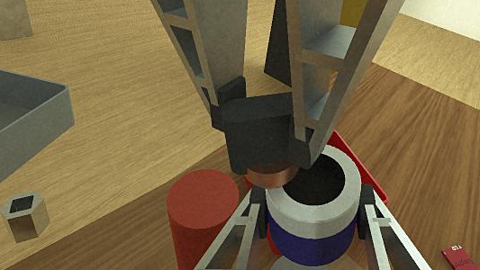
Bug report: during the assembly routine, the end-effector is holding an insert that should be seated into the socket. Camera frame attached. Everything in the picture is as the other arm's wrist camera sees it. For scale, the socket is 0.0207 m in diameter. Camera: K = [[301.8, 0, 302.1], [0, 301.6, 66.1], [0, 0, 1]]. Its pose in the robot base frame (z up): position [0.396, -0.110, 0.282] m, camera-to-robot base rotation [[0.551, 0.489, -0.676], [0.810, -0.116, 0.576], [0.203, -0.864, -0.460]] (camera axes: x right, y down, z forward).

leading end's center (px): (272, 172)
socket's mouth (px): (312, 176)
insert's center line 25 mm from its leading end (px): (267, 111)
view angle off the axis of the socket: 39°
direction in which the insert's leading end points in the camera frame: [0.00, 0.86, 0.51]
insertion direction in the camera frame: [0.00, 0.86, 0.51]
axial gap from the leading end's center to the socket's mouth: 0.7 mm
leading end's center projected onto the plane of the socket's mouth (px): (272, 173)
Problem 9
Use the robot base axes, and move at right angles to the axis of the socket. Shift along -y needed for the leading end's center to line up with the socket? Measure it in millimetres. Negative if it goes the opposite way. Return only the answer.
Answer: -10.1
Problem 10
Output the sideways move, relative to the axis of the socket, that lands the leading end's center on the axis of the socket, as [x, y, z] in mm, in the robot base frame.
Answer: [8.2, 10.1, 2.6]
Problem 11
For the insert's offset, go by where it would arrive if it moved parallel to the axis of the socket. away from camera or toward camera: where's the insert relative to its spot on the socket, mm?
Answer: away from camera, 1.8 mm
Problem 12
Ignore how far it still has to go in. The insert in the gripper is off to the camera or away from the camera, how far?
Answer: Away from the camera, 1.8 mm.
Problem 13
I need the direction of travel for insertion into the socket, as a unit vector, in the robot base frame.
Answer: [0.07, 0.20, -0.98]
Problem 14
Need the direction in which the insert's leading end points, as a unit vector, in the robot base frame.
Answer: [0.07, 0.20, -0.98]
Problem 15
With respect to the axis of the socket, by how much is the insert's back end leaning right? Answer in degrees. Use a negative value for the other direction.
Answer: 0
